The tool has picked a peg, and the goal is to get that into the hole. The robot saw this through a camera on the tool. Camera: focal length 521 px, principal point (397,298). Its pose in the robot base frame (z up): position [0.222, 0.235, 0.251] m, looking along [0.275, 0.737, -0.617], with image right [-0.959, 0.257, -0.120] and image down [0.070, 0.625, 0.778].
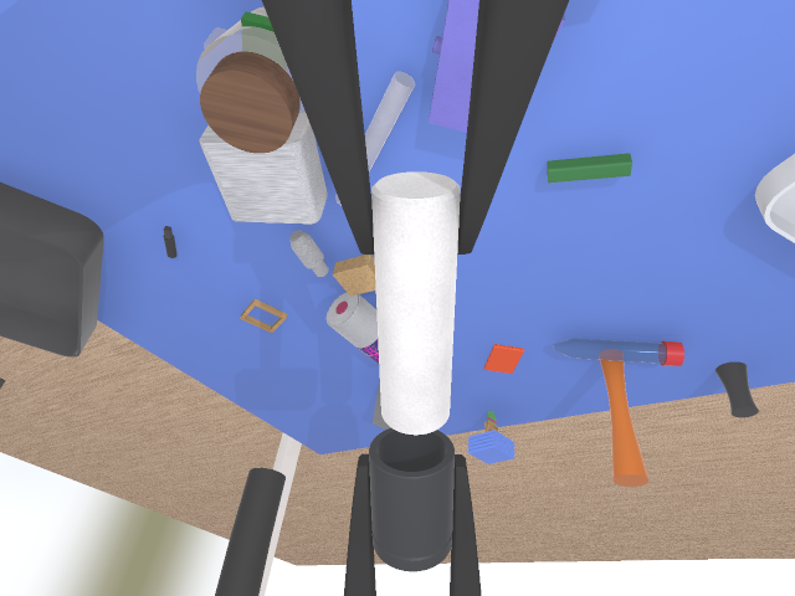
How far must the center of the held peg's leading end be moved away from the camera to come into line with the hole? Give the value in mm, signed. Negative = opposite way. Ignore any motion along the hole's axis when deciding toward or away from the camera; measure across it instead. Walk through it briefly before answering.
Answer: Tip at (415,412), hole at (411,448)
Gap along the axis ≈ 13.6 mm
Pushed straight in, it lands at (415,443)
Its miss has a component of 5.1 px further from the camera
Scale that way ≈ 1.71 px/mm
Offset = 5.1 / 1.71 = 3.0 mm
=> -3.0

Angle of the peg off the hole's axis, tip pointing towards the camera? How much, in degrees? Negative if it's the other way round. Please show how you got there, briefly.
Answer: If it were straight, the peg would be seen about 57° from end-on
It's seen about 46° from end-on
Its back end leans 57 - 46 = 11° nearer to the camera, so its tip points further from the camera
=> -11

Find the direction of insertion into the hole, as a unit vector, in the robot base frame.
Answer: [0.15, 0.85, 0.50]

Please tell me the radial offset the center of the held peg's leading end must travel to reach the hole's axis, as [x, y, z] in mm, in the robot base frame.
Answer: [0.7, -1.7, 2.7]

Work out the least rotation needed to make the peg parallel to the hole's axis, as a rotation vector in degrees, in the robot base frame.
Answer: [10, -2, 1]

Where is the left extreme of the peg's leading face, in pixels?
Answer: (384,411)

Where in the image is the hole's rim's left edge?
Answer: (377,448)

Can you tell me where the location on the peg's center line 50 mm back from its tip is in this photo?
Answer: (415,291)

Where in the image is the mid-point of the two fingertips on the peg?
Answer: (415,245)

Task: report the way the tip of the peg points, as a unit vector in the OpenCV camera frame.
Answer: [0.02, 0.85, 0.52]

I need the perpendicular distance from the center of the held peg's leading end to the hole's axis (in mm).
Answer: 3.3 mm

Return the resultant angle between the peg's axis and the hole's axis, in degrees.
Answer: 10°
